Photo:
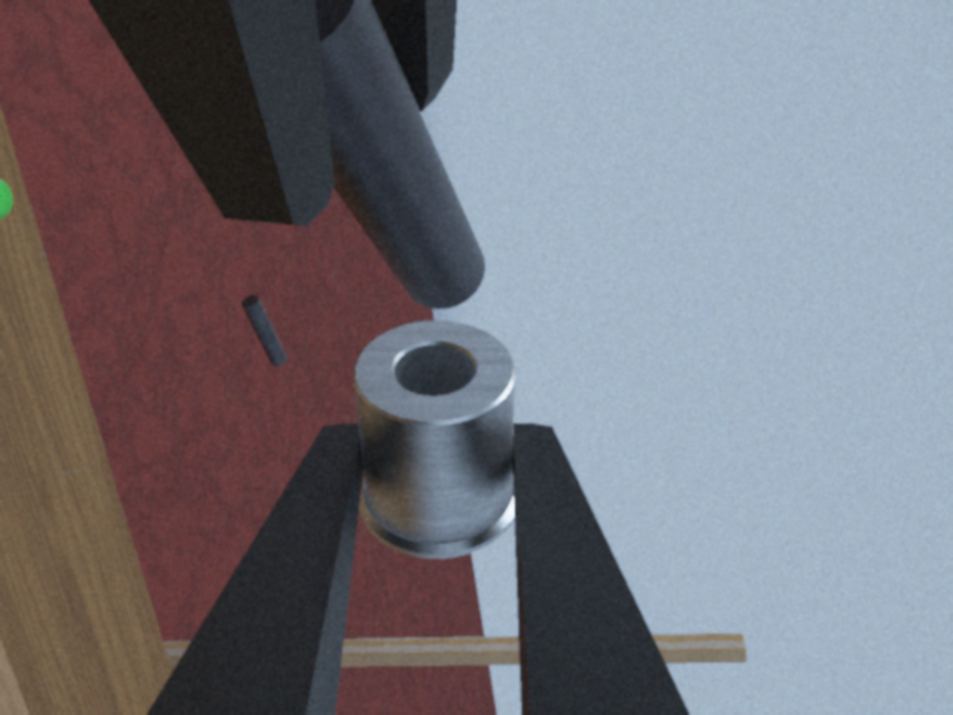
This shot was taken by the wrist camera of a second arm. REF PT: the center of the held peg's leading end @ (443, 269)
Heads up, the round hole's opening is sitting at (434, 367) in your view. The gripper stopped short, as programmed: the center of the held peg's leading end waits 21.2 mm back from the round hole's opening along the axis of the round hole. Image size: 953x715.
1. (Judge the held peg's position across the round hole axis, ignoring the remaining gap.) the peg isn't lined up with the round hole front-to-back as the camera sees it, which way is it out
forward, toward the camera
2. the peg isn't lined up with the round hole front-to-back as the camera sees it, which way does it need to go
back, away from the camera
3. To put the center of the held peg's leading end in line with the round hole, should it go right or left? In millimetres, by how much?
left, 1.6 mm
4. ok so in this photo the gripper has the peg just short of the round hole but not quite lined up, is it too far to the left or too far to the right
too far to the right
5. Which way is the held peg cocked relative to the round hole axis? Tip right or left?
right
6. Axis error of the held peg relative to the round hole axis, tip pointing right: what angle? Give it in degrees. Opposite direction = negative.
+13
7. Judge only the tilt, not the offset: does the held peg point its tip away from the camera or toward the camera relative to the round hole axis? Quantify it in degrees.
away, 32°
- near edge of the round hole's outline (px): (435, 394)
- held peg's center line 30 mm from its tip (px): (363, 129)
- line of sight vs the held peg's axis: 27°
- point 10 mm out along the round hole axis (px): (432, 309)
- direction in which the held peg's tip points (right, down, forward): [0.19, 0.32, 0.93]
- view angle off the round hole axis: 50°
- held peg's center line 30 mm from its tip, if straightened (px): (435, 7)
